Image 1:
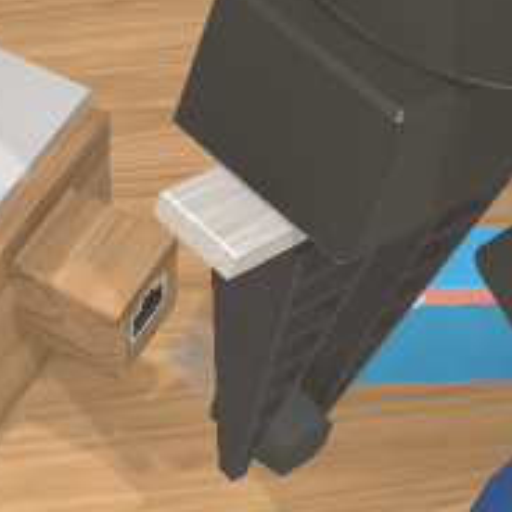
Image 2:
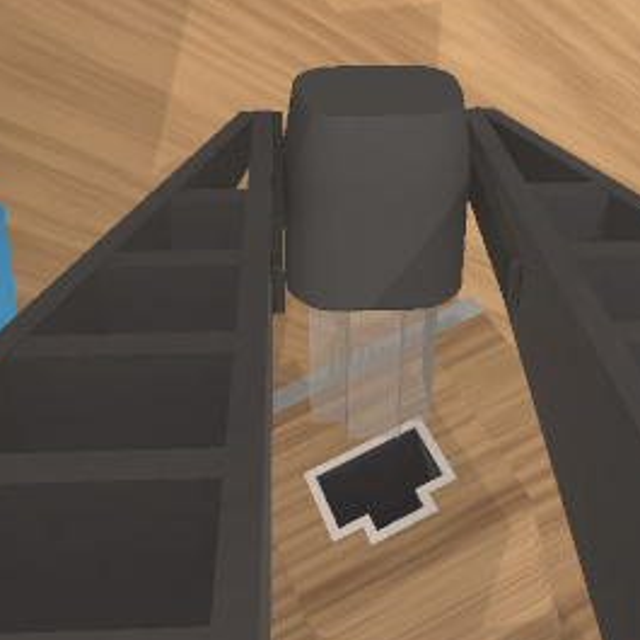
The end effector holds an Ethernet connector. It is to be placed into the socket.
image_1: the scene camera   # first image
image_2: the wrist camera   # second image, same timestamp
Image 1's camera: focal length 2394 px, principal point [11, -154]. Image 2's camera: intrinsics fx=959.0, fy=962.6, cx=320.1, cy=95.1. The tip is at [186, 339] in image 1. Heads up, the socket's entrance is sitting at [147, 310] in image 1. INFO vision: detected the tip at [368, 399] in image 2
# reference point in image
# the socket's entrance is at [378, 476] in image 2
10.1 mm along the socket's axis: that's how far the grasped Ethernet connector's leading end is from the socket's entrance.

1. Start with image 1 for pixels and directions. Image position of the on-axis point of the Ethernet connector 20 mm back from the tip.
[255, 403]
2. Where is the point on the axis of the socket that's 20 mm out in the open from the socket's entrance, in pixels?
[232, 351]
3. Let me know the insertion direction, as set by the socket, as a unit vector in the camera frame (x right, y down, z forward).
[-0.84, -0.34, 0.42]
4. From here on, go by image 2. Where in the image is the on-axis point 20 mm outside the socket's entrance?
[331, 345]
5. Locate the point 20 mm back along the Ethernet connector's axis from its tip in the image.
[373, 228]
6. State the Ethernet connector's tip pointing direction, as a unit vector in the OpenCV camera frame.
[0.00, 0.91, 0.41]
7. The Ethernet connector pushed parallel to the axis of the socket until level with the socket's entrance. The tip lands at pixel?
[389, 461]
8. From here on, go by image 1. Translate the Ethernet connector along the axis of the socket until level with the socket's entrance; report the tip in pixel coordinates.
[143, 318]
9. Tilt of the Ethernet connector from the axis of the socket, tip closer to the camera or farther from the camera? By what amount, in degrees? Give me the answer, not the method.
6.9 deg farther
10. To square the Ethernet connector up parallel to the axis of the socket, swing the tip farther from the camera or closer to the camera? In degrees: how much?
6.9 deg closer
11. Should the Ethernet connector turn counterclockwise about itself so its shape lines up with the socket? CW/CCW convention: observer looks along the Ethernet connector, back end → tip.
Yes
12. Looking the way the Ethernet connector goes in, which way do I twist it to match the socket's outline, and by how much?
Counterclockwise, 17.6°
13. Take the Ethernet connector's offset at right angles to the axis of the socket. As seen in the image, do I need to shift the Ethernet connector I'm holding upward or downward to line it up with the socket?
upward
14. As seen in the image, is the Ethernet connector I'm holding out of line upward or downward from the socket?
downward
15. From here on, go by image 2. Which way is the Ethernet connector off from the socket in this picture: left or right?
right
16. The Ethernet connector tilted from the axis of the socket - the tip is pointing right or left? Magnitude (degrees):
15.9 deg left
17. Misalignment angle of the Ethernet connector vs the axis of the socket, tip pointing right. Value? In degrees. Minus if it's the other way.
-15.9
